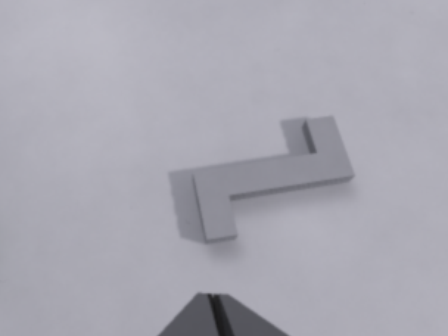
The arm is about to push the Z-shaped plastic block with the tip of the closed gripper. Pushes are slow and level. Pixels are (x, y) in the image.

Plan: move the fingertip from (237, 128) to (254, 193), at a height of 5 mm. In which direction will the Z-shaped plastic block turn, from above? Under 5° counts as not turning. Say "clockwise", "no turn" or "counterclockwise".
counterclockwise
